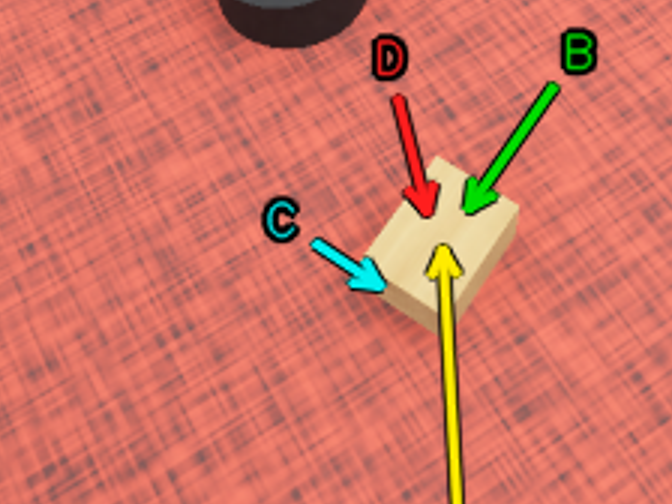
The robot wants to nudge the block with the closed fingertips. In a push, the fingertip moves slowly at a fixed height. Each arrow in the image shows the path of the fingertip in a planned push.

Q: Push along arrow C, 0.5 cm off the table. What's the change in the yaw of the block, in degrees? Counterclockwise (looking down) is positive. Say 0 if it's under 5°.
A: 28
